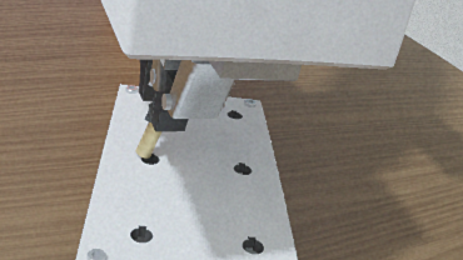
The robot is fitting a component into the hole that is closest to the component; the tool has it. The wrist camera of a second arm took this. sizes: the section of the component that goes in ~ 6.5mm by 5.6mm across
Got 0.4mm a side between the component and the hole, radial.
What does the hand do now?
Tilt the component's back end 18° left and 11° to the near side, pivoting on its tip. Turn it 5° counterclockwise, as seen from its back end. Shift the component 2.9 mm right and 1.1 mm to the near side. Then slide it straight in.
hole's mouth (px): (150, 159)
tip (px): (142, 154)
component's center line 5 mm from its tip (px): (148, 141)
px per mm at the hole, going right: 2.9
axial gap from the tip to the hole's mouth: 1.1 mm
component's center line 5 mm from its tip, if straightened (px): (143, 142)
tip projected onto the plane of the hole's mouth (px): (142, 156)
